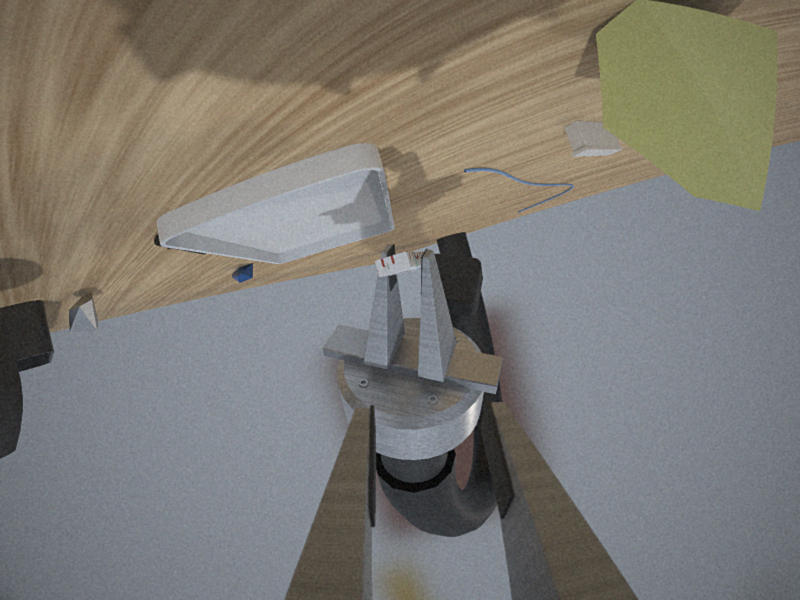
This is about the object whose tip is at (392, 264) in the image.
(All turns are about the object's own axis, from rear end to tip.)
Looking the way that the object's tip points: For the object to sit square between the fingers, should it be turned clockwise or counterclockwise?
counterclockwise
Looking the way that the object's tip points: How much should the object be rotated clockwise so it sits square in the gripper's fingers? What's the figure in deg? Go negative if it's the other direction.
-24
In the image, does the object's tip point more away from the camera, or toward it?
toward
